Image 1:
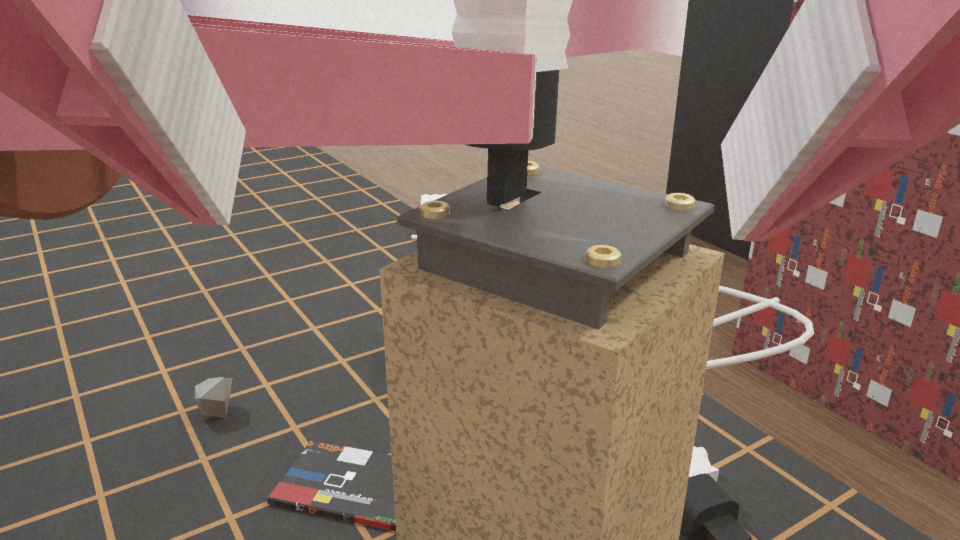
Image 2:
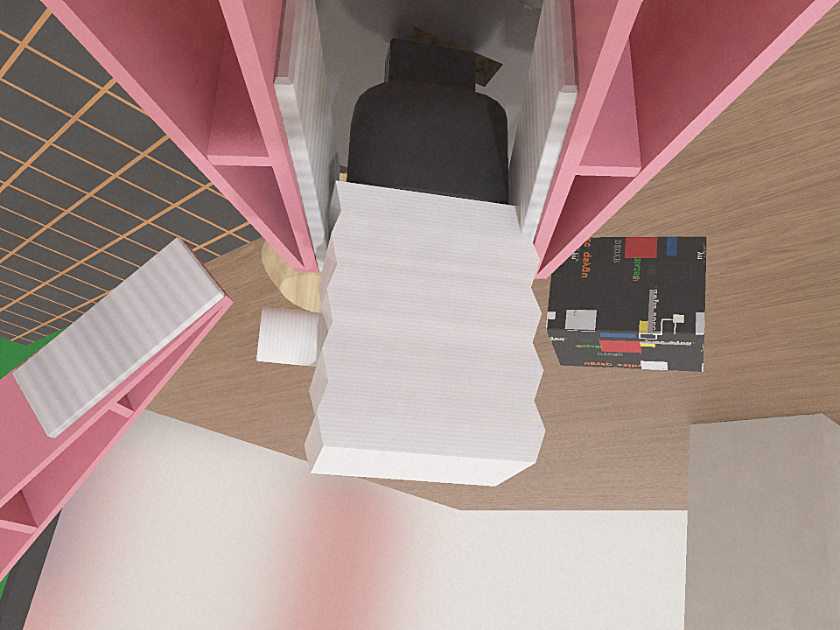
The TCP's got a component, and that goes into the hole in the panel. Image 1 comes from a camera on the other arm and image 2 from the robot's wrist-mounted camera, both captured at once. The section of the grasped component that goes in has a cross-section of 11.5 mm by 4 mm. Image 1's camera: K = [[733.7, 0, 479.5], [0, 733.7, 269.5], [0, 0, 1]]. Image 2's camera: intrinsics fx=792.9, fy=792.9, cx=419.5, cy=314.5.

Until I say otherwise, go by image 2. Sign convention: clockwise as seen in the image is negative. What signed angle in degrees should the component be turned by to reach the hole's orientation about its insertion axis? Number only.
-10
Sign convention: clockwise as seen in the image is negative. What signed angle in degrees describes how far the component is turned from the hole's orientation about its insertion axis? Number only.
10
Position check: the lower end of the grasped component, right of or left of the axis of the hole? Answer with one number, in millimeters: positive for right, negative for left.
-3
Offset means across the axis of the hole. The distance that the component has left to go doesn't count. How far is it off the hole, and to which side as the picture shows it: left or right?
3 mm to the left
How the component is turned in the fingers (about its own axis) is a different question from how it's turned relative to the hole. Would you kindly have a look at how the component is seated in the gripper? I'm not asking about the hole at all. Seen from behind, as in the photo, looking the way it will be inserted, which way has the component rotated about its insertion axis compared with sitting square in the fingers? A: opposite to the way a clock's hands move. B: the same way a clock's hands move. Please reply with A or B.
B
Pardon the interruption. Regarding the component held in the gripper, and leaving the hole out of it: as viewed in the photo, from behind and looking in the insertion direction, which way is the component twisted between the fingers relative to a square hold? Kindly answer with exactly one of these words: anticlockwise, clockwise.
clockwise
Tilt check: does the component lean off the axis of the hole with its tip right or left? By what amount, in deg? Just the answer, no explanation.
left, 7°
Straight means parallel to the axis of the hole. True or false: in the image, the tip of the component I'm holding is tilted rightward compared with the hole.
False
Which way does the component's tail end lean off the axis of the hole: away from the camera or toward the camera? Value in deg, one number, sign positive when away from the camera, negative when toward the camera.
-1
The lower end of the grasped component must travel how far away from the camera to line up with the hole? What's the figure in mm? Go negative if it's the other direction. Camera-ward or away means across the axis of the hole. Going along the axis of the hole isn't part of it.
+1
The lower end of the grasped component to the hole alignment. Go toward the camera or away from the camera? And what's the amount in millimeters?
away, 1 mm
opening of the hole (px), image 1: (514, 197)
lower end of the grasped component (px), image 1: (506, 198)
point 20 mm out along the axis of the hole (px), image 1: (516, 104)
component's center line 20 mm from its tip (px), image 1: (510, 100)
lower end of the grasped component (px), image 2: (430, 54)
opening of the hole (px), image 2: (451, 58)
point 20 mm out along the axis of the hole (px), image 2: (428, 183)
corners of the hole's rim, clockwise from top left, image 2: (414, 26), (503, 64), (484, 87), (399, 52)
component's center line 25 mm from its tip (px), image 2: (425, 217)
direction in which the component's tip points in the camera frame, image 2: [0.03, -0.92, 0.38]
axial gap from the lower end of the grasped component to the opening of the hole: 1 mm
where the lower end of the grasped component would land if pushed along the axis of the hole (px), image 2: (431, 49)
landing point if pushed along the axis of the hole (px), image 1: (506, 201)
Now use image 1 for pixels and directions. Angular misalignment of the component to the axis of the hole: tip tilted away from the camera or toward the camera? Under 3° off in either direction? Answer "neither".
toward
